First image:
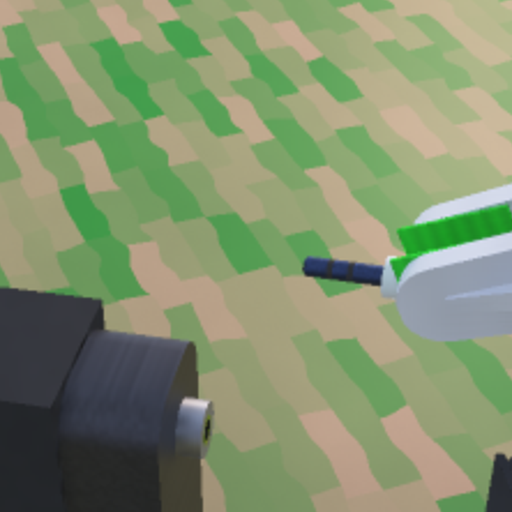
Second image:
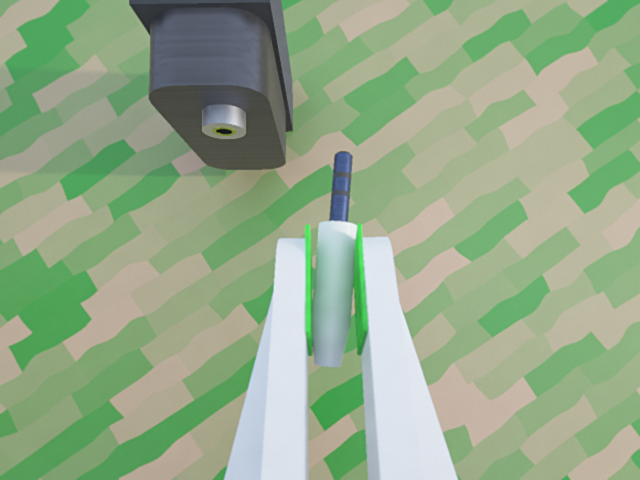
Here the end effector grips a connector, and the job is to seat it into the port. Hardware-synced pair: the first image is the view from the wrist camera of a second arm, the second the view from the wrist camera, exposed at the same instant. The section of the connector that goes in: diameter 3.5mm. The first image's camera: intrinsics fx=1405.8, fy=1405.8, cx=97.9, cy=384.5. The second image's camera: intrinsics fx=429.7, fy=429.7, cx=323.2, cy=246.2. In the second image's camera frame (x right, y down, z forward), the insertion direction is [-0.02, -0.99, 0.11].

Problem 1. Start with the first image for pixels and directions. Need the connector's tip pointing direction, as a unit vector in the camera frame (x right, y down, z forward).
[-0.92, -0.16, 0.36]
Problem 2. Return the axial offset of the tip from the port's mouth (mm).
11.1
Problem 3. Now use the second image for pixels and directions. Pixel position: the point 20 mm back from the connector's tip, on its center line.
(335, 257)
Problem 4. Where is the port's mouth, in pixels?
(224, 131)
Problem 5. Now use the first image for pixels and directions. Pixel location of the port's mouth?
(207, 429)
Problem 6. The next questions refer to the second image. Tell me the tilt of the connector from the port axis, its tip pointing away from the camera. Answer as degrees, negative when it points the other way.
2.2
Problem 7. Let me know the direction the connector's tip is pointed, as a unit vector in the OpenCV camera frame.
[0.08, -0.98, 0.16]
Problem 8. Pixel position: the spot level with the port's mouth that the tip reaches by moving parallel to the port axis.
(342, 97)
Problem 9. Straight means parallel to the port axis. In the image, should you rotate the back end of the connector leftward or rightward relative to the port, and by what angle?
Rightward, 5.8°
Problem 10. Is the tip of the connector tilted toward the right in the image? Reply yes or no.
yes
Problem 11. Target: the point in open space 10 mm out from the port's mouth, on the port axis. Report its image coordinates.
(223, 173)
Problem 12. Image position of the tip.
(343, 153)
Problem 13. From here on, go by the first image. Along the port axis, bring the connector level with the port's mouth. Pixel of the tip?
(240, 258)
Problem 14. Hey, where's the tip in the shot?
(304, 265)
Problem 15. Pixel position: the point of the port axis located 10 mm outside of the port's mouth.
(266, 438)
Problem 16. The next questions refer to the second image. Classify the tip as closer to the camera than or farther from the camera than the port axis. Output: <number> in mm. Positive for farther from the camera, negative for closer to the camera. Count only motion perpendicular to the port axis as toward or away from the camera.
-18.9
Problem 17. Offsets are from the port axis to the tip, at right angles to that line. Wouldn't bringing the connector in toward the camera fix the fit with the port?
No
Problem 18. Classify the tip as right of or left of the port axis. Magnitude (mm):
24.6 mm right
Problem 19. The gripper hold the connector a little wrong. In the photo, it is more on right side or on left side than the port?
Right side
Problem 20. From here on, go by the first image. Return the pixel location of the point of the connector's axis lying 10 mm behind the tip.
(362, 273)
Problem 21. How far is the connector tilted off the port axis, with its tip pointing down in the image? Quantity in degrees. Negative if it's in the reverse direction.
-1.5
